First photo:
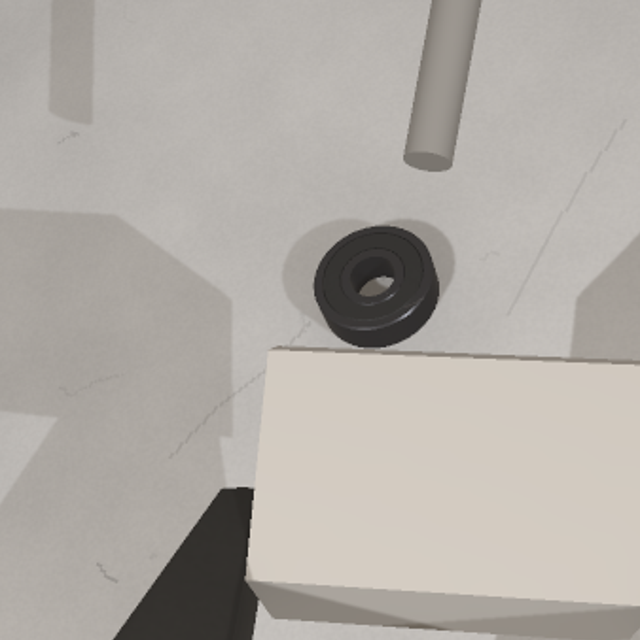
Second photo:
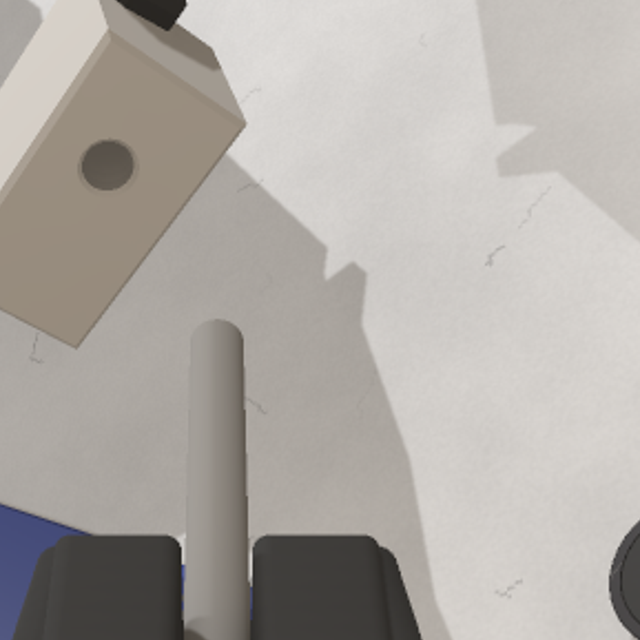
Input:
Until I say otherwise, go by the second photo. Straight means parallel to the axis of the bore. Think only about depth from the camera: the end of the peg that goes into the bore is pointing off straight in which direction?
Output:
Away from the camera
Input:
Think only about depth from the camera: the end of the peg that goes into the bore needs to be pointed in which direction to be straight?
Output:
Toward the camera
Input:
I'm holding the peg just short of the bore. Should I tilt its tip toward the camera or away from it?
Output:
Toward the camera.
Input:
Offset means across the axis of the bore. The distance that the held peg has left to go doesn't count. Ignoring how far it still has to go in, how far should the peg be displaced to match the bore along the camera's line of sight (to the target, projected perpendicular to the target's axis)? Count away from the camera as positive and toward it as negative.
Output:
-7 mm
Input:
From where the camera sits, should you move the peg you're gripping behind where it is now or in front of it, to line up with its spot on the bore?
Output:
In front
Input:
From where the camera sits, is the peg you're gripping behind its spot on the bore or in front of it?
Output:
Behind
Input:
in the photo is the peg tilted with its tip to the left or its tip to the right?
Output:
right
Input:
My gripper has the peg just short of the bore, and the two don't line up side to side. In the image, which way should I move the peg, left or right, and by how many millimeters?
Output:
Left, 6 mm
